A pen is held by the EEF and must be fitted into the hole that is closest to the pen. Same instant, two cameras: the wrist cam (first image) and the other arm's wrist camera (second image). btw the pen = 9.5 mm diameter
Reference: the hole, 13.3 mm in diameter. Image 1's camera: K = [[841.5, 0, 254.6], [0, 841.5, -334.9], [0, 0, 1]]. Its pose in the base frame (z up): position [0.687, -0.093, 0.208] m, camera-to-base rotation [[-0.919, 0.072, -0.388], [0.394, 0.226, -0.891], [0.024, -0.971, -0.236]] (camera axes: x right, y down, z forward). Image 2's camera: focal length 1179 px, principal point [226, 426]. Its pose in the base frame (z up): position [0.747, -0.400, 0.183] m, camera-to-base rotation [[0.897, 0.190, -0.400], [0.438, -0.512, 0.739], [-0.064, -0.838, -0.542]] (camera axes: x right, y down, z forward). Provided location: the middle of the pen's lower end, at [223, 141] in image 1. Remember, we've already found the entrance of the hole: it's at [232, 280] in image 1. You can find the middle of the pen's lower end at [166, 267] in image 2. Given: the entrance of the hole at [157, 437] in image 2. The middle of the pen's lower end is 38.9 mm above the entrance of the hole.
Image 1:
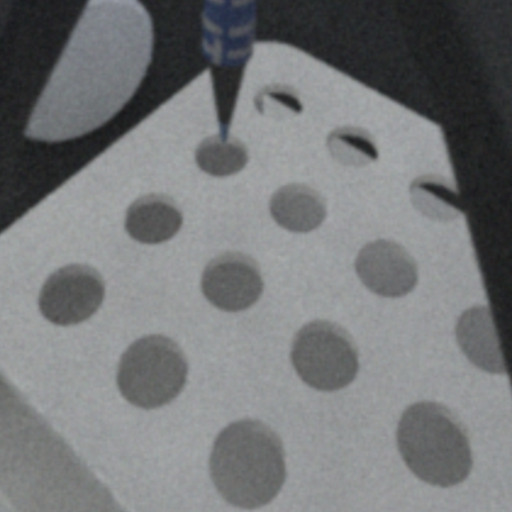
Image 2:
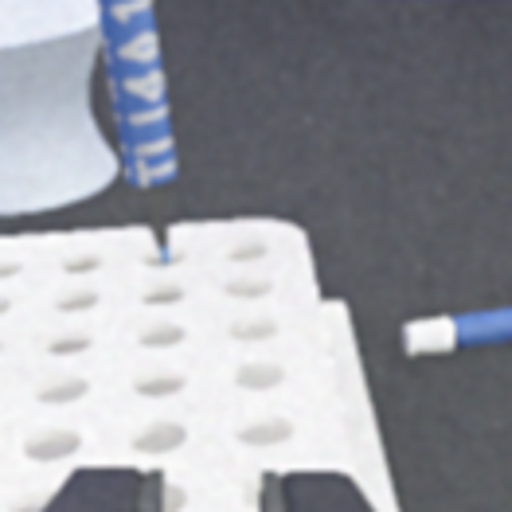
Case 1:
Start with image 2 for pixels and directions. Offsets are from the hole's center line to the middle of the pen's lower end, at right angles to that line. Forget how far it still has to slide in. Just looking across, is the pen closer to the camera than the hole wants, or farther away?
farther away

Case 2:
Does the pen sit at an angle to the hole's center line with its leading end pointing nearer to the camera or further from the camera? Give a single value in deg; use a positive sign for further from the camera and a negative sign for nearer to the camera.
0

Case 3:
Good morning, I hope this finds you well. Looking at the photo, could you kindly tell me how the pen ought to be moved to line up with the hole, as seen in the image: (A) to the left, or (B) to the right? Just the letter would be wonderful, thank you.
A

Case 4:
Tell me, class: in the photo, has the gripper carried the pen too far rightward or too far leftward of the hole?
It has carried it too far rightward.

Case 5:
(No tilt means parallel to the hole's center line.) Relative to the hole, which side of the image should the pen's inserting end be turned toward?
Left

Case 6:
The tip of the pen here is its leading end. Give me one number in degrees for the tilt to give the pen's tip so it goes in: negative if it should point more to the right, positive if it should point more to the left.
+3°
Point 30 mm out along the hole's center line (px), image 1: [235, 158]
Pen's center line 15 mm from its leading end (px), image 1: [227, 70]
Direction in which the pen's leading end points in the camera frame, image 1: [-0.05, 0.98, 0.19]
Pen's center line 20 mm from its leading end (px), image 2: [150, 172]
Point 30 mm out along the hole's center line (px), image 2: [143, 312]
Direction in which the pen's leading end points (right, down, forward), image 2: [0.12, 0.83, 0.55]
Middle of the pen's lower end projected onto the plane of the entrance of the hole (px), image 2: [183, 431]
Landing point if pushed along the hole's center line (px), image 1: [220, 304]

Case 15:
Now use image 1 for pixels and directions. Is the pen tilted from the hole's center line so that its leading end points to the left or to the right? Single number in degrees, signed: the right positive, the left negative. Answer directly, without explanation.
-2
